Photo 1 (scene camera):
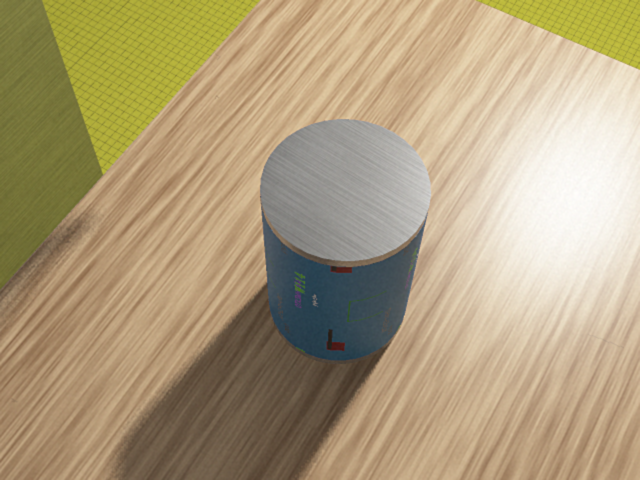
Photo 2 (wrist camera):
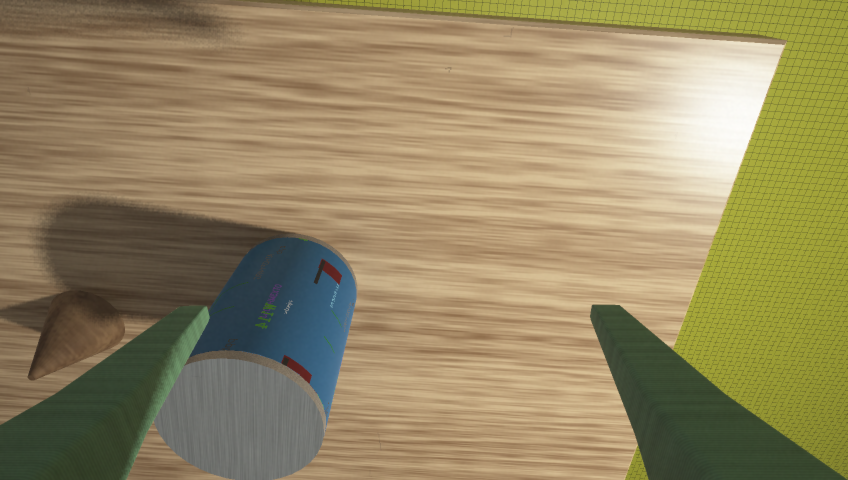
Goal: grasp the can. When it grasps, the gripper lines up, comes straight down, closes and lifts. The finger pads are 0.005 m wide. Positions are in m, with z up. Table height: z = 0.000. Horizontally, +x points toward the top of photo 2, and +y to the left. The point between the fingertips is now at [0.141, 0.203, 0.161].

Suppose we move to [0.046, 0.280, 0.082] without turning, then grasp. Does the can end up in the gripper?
Yes.
